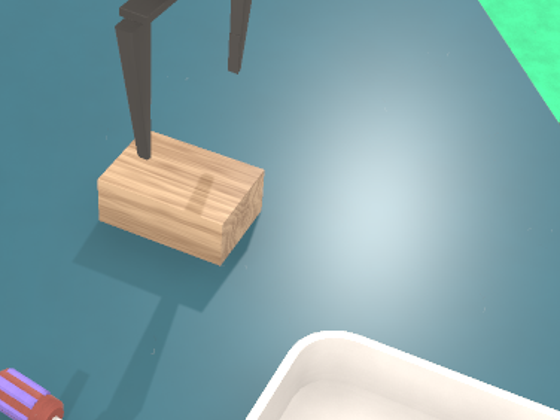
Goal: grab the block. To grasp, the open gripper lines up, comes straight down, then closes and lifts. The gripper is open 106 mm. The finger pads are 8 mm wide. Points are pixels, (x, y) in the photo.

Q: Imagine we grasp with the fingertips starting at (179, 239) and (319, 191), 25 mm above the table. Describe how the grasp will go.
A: It slips out as the fingers close.
